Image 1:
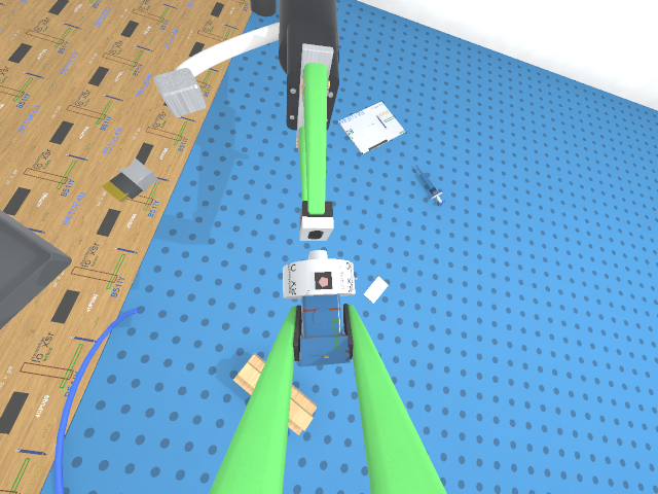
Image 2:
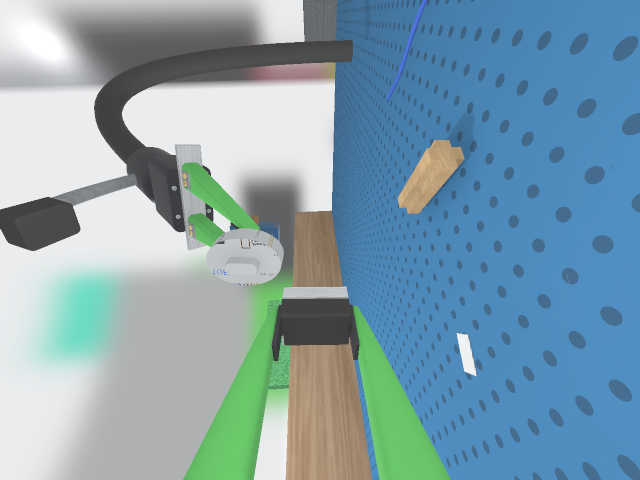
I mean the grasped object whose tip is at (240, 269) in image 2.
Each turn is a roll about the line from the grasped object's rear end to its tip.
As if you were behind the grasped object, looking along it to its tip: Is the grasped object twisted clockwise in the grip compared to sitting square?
yes
